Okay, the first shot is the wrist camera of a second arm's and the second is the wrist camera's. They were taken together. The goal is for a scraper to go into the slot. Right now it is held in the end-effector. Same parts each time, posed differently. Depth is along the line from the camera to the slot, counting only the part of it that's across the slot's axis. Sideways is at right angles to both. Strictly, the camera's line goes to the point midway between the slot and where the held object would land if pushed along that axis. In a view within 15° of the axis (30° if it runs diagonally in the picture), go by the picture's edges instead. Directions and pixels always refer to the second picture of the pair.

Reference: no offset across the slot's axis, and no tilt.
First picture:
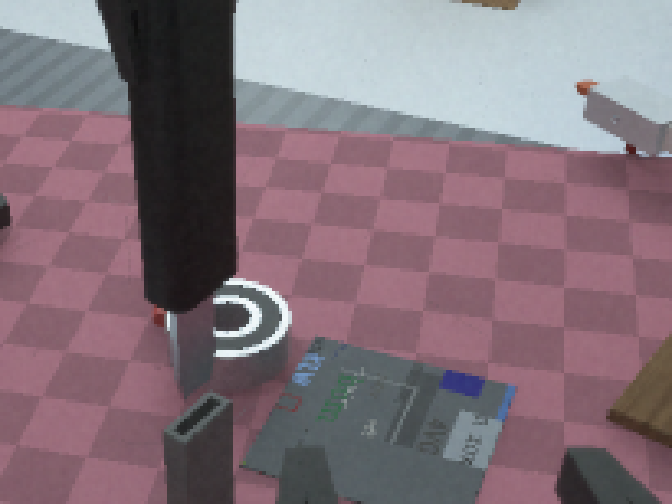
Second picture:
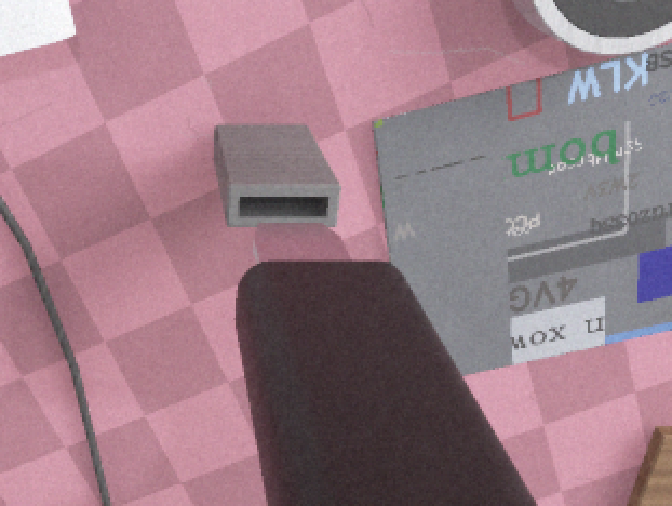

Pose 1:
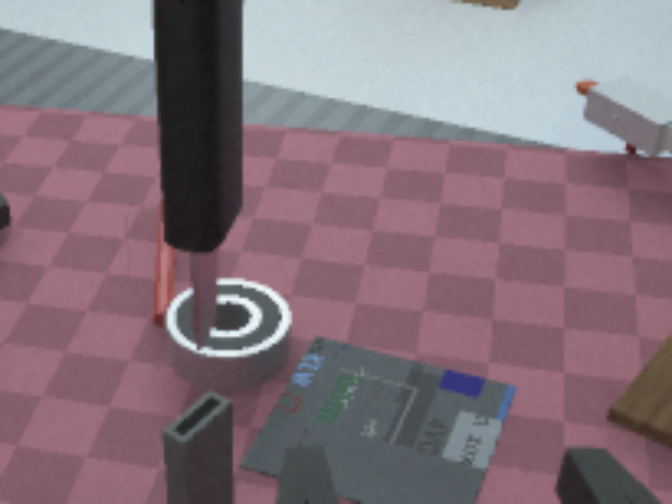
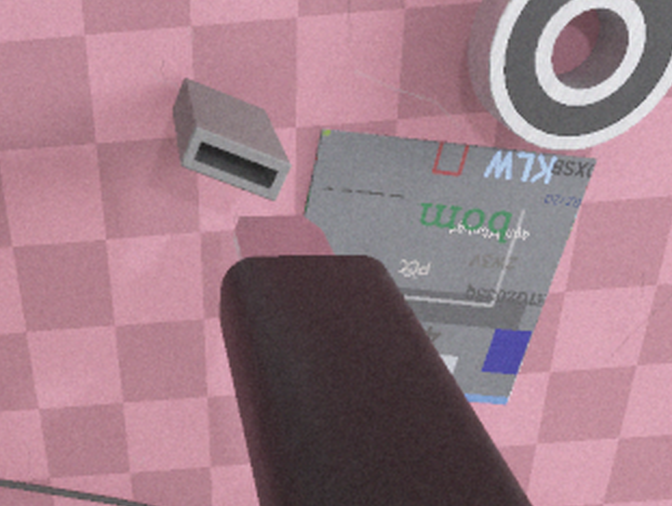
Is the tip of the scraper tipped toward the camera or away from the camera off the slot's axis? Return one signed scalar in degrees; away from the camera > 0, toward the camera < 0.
-0.7
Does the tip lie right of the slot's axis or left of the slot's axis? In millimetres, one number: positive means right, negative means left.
2.8
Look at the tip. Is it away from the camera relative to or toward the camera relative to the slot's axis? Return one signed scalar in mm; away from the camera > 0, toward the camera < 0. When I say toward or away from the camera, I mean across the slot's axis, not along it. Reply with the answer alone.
3.1
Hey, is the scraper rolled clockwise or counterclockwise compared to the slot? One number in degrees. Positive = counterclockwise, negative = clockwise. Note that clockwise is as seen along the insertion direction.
20.7
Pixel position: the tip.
[270, 218]
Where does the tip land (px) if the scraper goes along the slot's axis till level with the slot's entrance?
[255, 175]

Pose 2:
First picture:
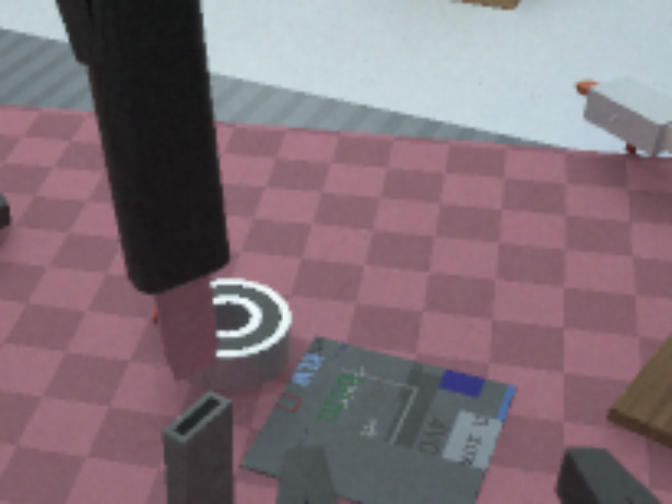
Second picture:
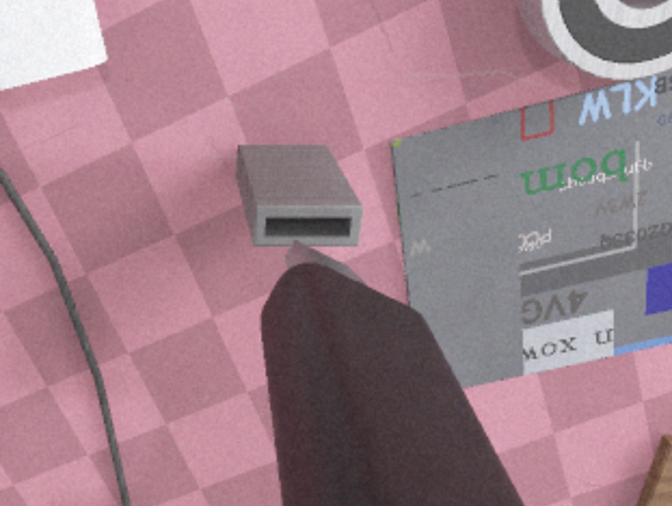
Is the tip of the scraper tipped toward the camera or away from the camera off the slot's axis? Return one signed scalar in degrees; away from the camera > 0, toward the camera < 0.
4.4
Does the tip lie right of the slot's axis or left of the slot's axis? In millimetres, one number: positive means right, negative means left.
0.1
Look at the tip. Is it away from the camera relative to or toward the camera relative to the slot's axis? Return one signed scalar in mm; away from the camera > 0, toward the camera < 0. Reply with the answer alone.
-0.1
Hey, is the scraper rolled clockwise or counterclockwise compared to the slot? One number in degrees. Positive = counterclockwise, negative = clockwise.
-24.7
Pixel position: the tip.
[320, 255]
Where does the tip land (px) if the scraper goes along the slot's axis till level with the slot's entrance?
[308, 226]

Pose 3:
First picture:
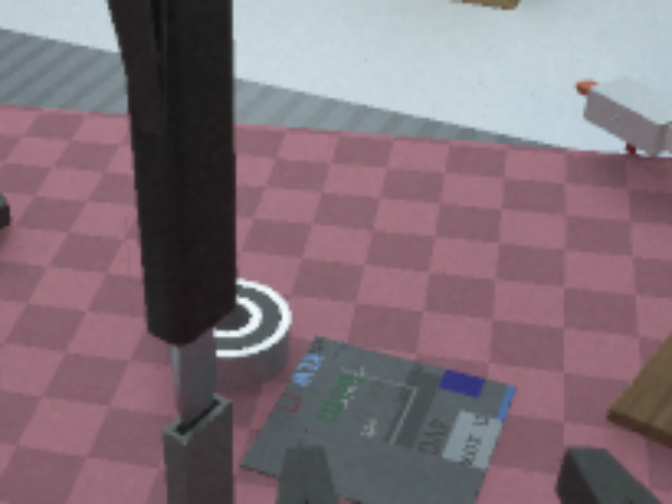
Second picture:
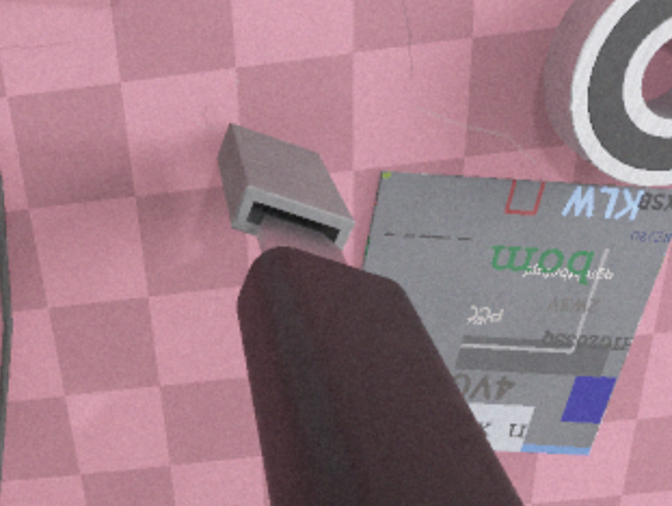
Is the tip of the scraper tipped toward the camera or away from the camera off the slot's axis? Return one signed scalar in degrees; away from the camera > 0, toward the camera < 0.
0.1
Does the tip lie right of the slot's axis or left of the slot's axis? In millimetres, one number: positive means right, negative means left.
-0.1
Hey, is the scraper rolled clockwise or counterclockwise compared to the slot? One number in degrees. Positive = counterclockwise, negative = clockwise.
0.0
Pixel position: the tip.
[293, 226]
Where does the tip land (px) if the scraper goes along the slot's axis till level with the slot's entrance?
[292, 225]
